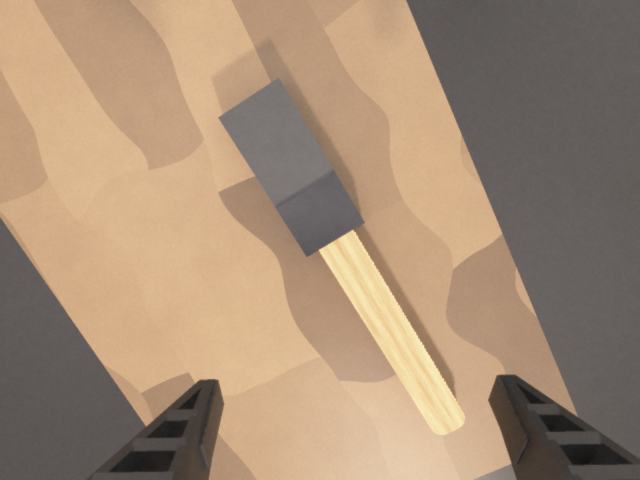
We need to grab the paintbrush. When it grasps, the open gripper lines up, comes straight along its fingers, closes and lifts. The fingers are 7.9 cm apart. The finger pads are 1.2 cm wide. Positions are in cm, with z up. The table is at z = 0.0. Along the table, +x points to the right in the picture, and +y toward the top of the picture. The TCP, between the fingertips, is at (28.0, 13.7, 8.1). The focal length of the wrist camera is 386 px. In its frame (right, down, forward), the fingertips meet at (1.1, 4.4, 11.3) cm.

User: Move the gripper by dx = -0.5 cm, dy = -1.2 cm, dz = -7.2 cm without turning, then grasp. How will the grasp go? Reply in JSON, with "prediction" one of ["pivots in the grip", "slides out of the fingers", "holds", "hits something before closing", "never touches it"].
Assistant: {"prediction": "hits something before closing"}

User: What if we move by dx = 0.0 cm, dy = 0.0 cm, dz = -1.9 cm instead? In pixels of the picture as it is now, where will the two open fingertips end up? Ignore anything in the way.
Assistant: (234, 358) and (466, 355)

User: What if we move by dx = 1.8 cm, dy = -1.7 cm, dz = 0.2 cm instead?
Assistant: (283, 448) and (550, 443)
